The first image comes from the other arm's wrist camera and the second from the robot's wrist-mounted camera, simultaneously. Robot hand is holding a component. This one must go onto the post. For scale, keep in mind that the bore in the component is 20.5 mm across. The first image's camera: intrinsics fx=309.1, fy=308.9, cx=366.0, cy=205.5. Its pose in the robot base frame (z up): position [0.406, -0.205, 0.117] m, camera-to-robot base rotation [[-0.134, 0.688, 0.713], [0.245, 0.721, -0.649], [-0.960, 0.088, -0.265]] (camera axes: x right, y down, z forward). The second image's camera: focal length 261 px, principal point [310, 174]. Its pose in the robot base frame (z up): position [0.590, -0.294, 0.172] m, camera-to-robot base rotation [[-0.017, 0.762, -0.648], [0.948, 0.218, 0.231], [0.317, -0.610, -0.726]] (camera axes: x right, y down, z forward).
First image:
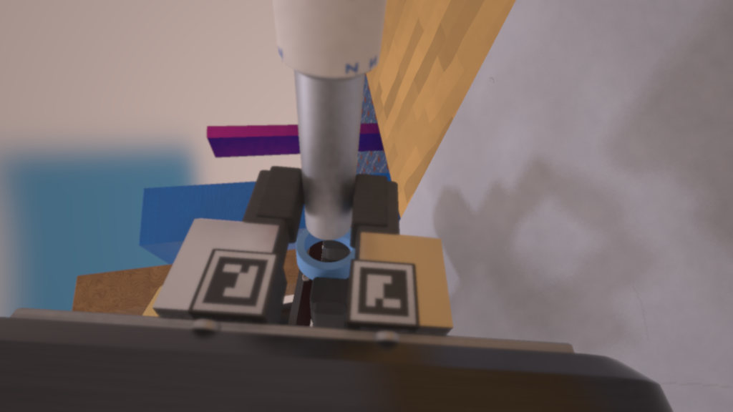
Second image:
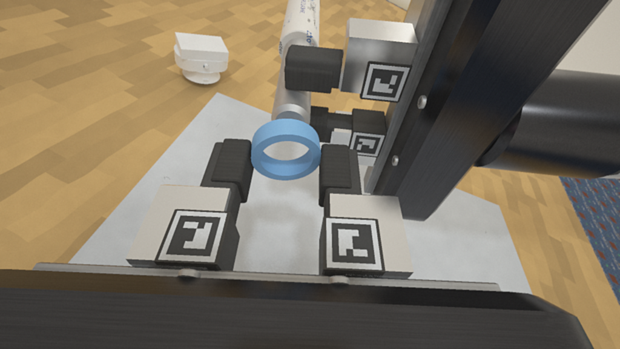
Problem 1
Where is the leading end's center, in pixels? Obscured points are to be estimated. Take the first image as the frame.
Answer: [329, 243]

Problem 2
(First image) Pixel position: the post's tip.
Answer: [328, 225]

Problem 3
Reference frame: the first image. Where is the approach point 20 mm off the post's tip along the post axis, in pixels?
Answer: [328, 254]

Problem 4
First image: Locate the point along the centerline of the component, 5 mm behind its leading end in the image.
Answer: [329, 251]

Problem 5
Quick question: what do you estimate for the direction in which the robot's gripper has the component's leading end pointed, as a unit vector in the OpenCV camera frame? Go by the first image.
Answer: [0.09, -0.77, -0.63]

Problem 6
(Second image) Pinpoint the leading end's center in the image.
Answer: [286, 144]

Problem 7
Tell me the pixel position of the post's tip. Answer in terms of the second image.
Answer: [290, 123]

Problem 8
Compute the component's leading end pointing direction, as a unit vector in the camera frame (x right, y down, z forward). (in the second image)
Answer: [-0.09, -0.79, 0.60]

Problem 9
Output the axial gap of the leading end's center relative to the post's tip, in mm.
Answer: 13 mm

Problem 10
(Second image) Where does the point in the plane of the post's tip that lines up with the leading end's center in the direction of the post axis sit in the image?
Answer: [288, 123]

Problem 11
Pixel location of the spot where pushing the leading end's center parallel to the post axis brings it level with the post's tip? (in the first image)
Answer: [329, 223]

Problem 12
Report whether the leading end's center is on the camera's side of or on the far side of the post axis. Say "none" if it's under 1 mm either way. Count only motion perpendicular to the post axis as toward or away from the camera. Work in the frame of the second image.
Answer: none

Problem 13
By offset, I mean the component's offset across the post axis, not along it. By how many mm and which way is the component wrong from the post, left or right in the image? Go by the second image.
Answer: 1 mm left

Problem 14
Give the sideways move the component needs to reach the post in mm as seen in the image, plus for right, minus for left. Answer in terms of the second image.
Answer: +1 mm
